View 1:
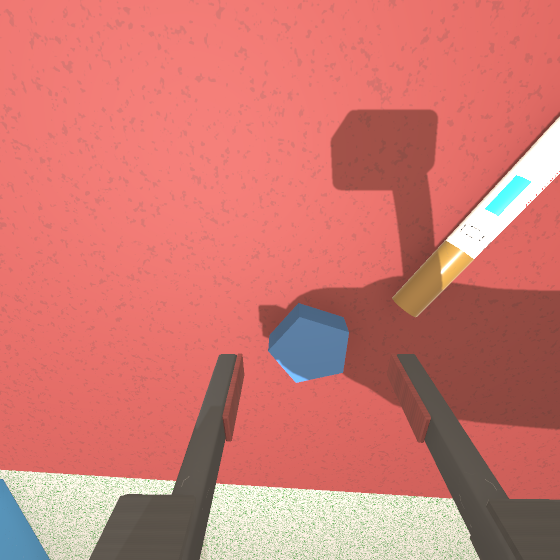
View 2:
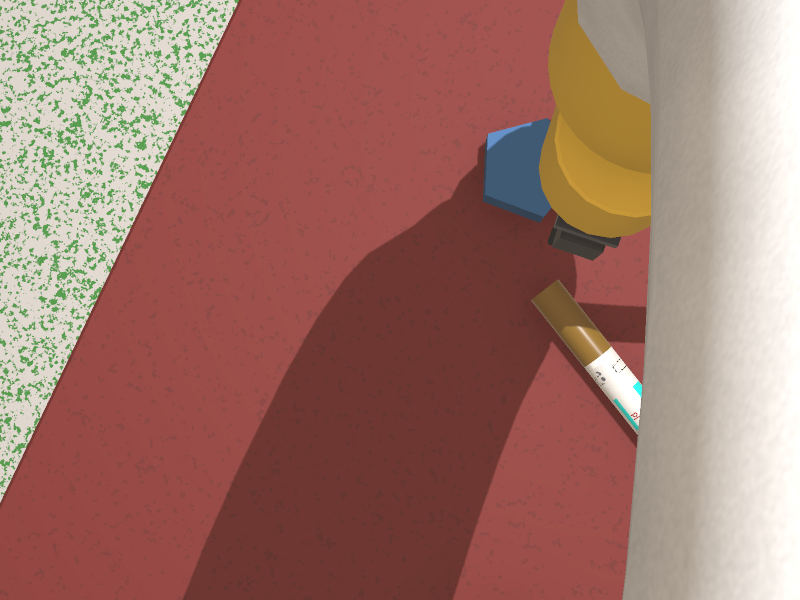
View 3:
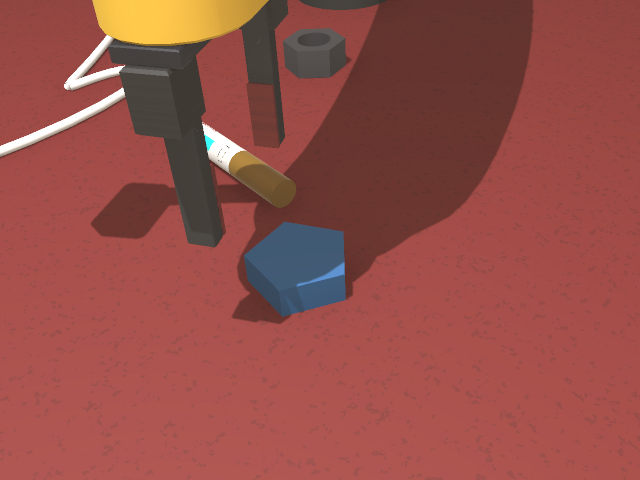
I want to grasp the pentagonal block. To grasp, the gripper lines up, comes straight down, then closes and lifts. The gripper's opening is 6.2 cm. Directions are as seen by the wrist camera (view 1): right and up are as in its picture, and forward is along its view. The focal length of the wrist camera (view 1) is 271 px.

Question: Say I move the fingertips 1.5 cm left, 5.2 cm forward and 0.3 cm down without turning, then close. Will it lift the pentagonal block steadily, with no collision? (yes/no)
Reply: no

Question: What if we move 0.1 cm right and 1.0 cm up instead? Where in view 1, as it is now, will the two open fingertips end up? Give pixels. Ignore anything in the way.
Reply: [245, 342] and [389, 341]

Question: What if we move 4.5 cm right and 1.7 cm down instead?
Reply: [347, 403] and [493, 403]

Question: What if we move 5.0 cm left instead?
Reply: [127, 364] and [270, 363]

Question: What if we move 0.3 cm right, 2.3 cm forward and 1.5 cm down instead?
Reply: [255, 379] and [376, 380]

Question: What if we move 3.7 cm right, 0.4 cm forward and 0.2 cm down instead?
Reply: [326, 365] and [466, 364]

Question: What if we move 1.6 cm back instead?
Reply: [237, 377] and [405, 377]
